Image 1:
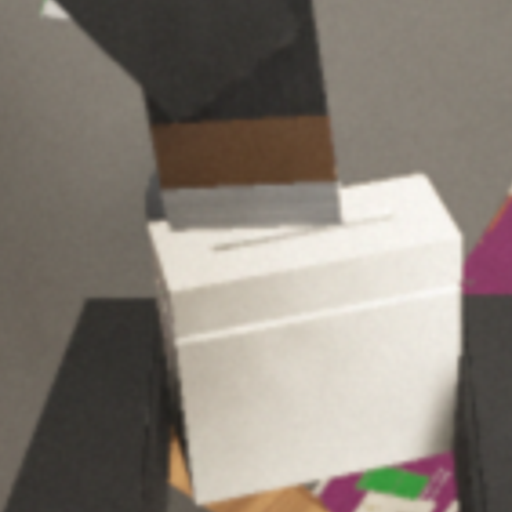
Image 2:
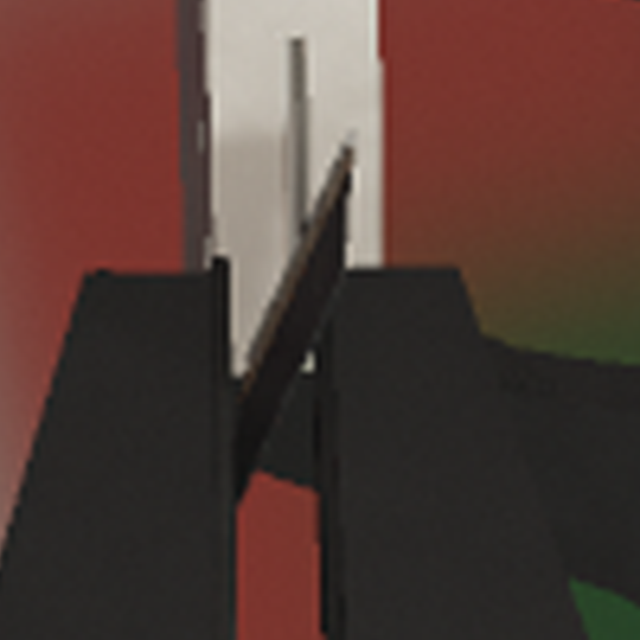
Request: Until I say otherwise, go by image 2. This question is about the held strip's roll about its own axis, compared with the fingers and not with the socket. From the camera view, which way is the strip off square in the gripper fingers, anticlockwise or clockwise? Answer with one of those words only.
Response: clockwise
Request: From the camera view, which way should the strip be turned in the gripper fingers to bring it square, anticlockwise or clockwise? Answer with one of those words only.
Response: anticlockwise
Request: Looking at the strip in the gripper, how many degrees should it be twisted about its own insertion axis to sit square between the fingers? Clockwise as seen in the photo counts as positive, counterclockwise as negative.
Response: -25°
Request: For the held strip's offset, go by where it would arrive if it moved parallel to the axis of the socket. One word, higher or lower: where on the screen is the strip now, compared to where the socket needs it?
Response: lower
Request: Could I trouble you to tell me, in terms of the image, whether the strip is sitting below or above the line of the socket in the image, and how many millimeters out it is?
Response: Below, 4.1 mm
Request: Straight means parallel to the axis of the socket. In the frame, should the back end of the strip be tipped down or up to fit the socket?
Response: up
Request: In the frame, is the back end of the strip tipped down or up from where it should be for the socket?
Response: down
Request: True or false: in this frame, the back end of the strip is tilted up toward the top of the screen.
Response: False
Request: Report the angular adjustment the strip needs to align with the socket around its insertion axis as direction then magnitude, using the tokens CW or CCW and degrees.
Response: CCW 24
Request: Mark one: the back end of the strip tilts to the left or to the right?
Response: left
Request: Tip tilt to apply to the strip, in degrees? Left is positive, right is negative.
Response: +9°
